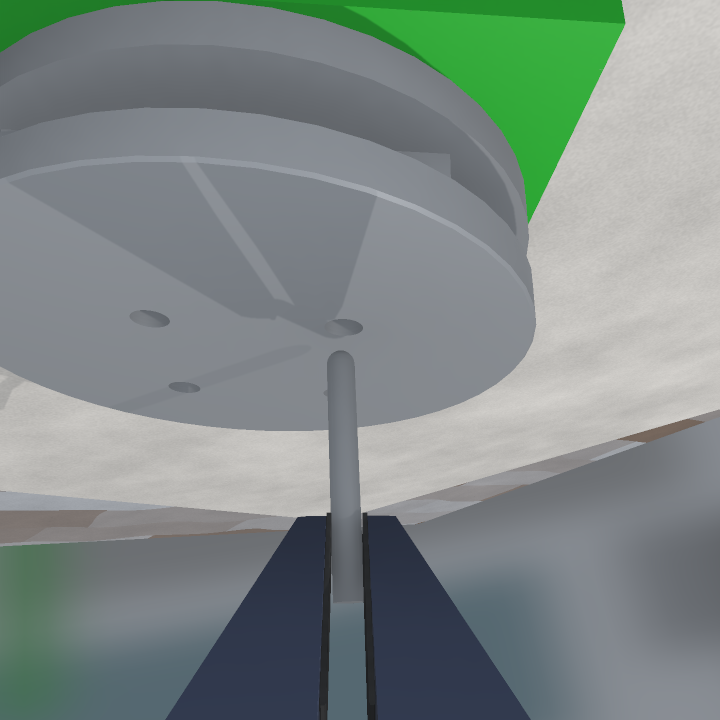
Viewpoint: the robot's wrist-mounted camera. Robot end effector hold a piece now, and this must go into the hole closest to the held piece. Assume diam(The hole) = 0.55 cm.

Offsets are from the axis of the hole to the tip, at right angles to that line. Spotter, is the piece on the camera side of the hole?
No

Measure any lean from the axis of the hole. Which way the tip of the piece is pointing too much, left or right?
It points too much to the left.

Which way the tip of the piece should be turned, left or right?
It should be turned to the right.

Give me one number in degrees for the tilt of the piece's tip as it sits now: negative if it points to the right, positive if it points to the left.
+4°
